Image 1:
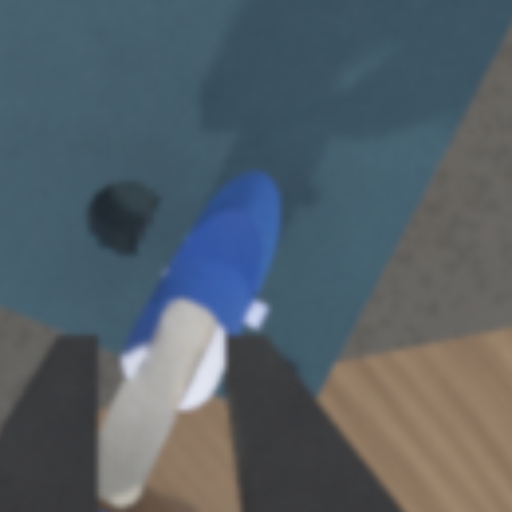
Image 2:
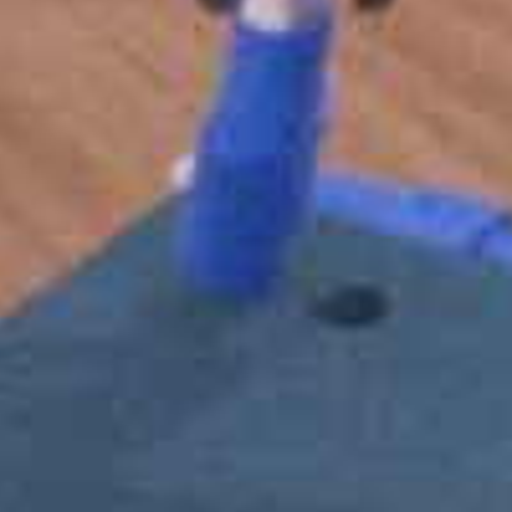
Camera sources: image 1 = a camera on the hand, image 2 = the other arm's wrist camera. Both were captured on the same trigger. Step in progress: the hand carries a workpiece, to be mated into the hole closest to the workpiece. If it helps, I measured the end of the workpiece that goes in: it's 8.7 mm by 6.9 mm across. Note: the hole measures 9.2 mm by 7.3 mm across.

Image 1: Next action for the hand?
Swing the workpiece's back end 10° right and 5° farther from the camera, pivoting on its tip. Shift the workpiece 0.012 m left and 0.002 m closer to the camera. Then guide it straight in.
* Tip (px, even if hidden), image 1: (233, 243)
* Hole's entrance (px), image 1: (126, 218)
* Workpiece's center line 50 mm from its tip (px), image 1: (138, 423)
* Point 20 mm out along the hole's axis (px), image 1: (116, 294)
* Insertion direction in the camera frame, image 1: [0.07, -0.25, 0.96]
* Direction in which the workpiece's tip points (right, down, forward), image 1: [0.24, -0.16, 0.96]
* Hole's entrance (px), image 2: (347, 304)
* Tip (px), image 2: (235, 276)
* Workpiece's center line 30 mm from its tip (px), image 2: (279, 39)
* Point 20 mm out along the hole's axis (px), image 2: (348, 133)
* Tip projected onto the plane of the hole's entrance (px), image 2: (235, 284)
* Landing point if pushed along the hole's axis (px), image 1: (233, 239)

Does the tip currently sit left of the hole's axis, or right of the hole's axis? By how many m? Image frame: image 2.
Left, 0.012 m

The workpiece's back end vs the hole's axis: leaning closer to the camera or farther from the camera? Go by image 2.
Closer

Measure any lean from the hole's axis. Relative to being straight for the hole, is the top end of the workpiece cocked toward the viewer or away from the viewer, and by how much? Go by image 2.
Toward the viewer, 7°
